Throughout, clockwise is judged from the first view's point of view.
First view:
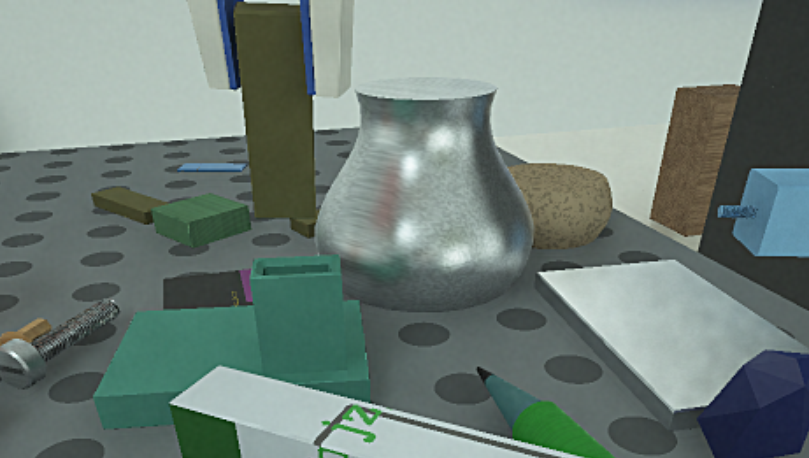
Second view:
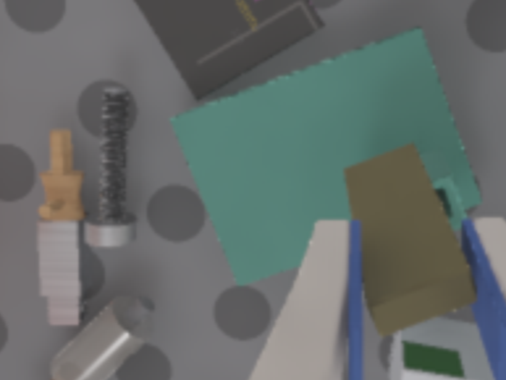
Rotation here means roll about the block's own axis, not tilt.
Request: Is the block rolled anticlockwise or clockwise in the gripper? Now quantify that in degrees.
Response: Anticlockwise, 20.0°

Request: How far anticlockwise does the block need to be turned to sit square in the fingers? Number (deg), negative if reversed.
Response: -20.0

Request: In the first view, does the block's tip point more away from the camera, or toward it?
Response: Away
